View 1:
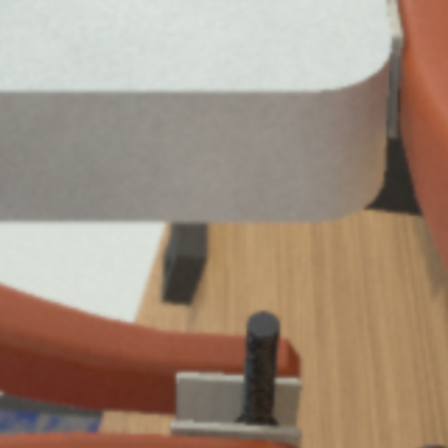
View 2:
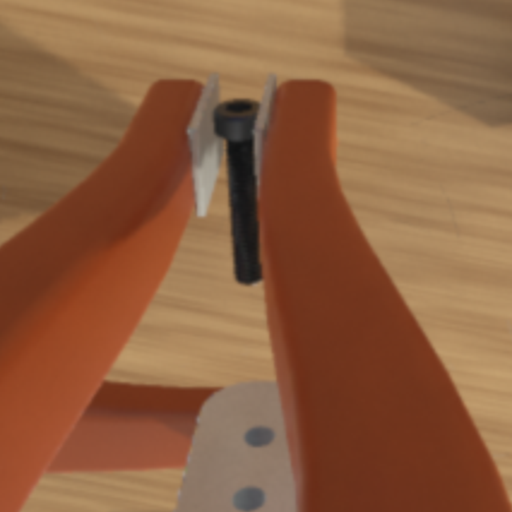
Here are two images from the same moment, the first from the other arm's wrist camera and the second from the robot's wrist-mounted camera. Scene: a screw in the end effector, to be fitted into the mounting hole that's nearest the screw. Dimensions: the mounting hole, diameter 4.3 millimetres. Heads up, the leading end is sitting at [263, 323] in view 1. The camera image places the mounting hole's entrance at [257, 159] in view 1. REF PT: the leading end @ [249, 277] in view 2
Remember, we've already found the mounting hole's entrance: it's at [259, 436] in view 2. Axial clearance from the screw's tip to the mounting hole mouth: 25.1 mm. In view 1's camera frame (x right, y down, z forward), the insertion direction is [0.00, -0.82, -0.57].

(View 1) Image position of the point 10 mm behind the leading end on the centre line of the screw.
[259, 377]
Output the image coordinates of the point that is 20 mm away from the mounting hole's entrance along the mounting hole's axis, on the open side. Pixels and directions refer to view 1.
[262, 293]
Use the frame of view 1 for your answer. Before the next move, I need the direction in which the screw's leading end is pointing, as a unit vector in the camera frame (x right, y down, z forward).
[0.07, -0.82, -0.57]
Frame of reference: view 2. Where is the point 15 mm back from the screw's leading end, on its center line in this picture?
[243, 173]
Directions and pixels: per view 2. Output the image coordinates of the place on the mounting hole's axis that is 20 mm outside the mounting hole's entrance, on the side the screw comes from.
[251, 311]
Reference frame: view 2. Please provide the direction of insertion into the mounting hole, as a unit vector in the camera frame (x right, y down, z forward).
[0.01, 0.93, 0.36]
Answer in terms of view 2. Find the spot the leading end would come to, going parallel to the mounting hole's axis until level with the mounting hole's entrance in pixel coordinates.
[259, 436]
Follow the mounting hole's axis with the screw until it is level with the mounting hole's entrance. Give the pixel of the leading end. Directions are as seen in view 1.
[257, 159]
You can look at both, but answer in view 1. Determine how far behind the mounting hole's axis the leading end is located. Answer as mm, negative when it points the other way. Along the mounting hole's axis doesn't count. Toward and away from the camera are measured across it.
0.0
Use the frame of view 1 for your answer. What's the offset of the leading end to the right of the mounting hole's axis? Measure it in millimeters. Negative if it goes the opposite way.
0.0
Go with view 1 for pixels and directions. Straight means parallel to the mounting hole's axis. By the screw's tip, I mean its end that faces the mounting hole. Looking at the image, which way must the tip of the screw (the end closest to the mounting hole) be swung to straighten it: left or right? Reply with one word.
left
